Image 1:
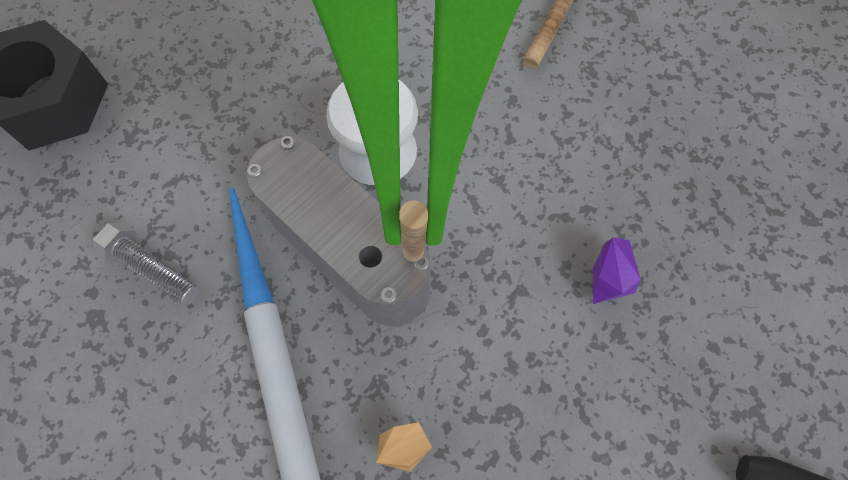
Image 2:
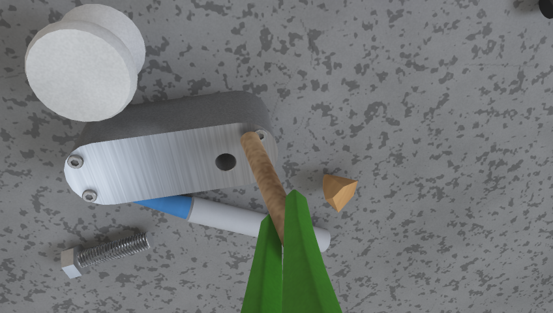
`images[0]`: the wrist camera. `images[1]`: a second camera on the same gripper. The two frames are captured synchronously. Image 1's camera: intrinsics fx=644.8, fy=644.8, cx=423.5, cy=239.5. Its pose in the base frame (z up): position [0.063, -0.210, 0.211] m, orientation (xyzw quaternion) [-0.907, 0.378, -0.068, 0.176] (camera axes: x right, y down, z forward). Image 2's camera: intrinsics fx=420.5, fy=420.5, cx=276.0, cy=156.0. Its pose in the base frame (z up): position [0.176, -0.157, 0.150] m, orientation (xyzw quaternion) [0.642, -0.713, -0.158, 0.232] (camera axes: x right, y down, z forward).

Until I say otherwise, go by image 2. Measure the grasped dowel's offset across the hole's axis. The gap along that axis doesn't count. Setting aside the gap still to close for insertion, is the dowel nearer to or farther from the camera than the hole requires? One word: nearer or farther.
nearer
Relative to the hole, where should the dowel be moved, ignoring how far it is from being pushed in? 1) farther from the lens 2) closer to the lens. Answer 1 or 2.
1
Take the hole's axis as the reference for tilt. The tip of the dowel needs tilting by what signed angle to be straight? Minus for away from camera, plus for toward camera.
-7.1°
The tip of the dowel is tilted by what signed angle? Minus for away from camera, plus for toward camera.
+7.1°
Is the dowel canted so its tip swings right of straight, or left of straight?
Left
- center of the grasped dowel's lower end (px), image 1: [413, 251]
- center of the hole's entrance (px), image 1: [370, 256]
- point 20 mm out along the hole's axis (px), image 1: [364, 231]
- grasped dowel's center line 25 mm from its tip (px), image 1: [413, 236]
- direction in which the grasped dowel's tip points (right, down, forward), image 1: [-0.02, 0.17, 0.99]
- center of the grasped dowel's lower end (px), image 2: [249, 139]
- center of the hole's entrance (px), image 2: [225, 162]
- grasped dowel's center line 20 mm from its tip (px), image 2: [266, 178]
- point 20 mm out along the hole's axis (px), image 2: [227, 197]
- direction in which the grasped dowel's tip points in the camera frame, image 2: [-0.30, -0.60, 0.74]
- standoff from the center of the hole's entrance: 3.0 mm
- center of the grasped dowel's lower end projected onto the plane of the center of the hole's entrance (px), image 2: [248, 135]
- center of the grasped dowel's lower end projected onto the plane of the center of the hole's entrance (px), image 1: [413, 254]
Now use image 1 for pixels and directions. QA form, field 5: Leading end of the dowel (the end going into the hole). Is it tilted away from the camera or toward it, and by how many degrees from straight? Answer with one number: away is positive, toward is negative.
12.0°
